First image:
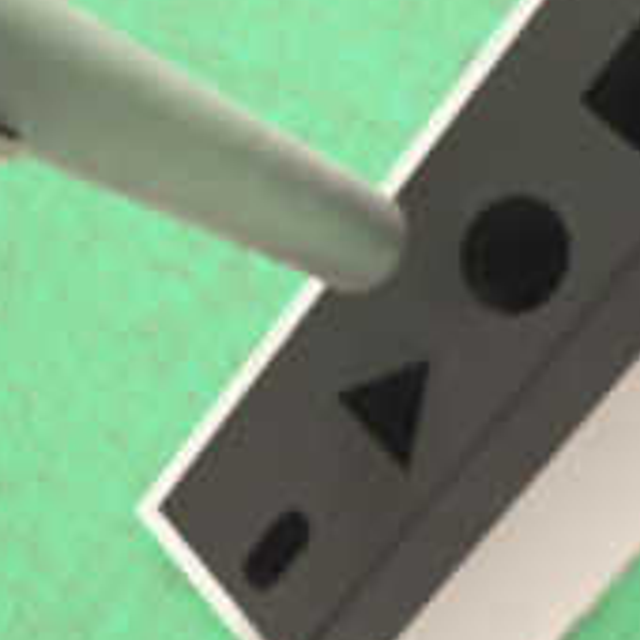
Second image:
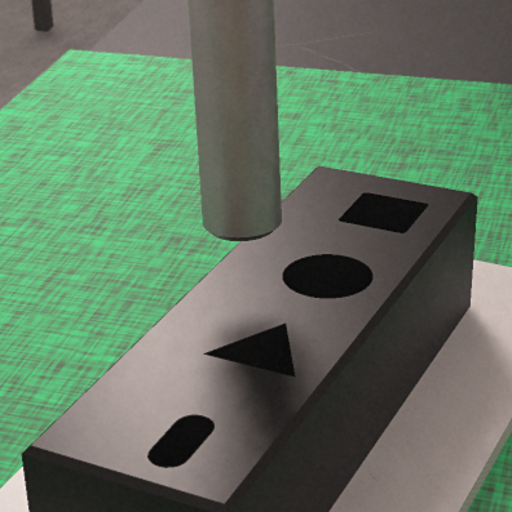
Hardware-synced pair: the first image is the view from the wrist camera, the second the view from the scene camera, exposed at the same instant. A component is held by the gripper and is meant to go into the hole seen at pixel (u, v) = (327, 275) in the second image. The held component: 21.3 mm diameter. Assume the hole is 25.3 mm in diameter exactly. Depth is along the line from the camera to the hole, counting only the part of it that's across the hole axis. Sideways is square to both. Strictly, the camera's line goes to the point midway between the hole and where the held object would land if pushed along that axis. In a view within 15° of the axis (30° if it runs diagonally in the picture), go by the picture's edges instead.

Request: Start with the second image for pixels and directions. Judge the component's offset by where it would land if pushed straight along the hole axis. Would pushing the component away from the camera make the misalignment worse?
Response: No
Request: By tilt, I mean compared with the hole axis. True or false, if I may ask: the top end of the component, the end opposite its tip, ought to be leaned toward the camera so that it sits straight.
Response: True
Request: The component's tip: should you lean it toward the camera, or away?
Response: away
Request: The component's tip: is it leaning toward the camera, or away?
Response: toward
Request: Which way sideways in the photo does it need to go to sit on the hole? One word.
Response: right
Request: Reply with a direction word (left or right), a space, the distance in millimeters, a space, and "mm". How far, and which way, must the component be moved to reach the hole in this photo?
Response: right 23 mm
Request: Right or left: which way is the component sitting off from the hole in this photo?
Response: left
